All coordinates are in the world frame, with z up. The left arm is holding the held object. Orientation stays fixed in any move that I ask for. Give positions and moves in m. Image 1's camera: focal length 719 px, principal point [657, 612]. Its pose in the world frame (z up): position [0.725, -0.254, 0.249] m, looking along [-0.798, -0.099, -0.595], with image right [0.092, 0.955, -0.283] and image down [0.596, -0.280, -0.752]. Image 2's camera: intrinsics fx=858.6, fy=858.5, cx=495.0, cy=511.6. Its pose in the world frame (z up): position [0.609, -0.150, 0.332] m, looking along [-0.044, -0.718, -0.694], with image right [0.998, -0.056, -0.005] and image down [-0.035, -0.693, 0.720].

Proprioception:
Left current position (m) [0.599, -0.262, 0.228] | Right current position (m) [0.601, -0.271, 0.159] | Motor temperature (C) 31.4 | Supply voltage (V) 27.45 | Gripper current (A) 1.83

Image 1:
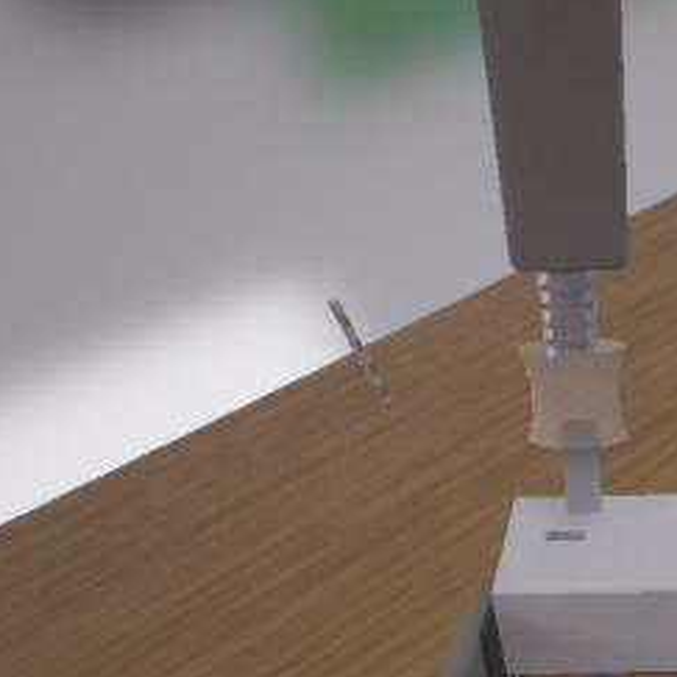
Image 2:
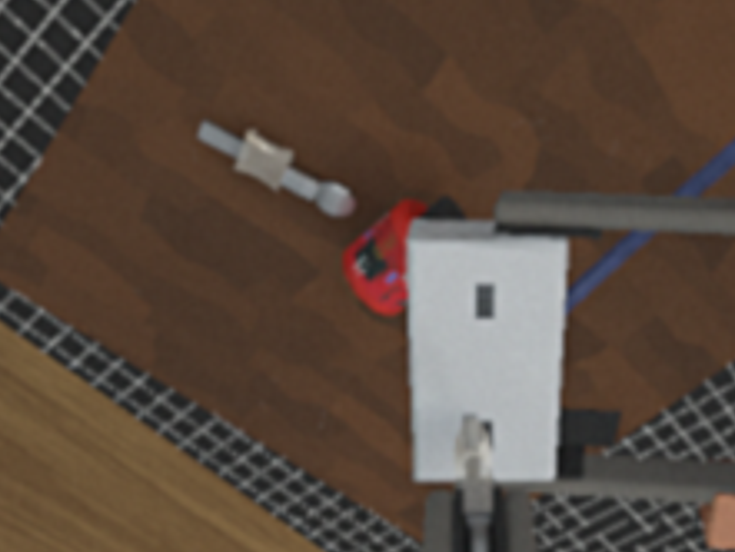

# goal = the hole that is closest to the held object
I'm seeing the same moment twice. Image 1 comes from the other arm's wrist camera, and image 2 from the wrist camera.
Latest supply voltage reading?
27.45 V
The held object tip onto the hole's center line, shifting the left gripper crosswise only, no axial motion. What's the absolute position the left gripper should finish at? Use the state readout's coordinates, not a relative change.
[0.602, -0.266, 0.229]
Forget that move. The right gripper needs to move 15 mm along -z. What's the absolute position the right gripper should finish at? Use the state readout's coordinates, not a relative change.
[0.601, -0.271, 0.144]
